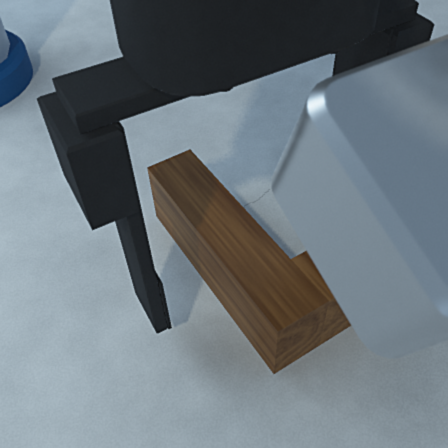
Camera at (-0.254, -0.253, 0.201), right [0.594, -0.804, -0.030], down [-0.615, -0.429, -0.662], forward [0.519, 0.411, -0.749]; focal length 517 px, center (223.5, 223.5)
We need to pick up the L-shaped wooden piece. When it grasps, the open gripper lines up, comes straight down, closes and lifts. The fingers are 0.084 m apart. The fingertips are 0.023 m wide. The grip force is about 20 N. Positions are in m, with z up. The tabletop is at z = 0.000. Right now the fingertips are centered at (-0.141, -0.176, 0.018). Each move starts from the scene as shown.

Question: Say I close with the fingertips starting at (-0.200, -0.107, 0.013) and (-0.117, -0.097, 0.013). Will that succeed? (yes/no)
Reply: no

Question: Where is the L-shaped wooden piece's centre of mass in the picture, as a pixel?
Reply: (255, 259)

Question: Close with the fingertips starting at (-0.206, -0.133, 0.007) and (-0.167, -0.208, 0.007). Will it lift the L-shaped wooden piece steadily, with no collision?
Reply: No

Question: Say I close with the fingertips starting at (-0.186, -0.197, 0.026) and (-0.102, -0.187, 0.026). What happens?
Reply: It's held firmly, and lifts cleanly.
